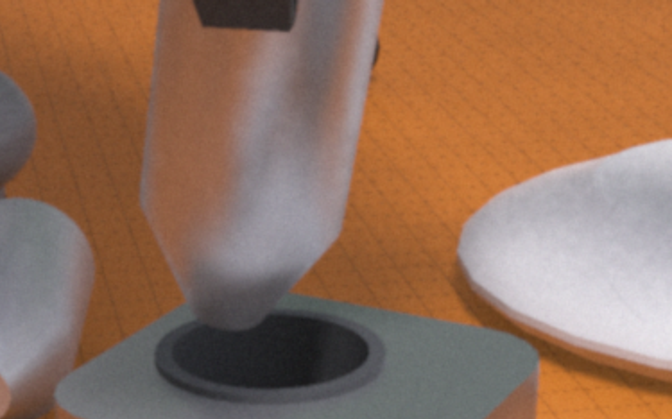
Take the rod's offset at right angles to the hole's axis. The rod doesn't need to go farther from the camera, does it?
No, it doesn't.

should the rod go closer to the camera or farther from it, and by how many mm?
closer to the camera, 1.1 mm

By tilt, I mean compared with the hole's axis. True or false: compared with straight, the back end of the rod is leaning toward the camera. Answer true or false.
true

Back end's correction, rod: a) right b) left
b

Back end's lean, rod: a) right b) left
a

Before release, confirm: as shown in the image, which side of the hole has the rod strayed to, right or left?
Left
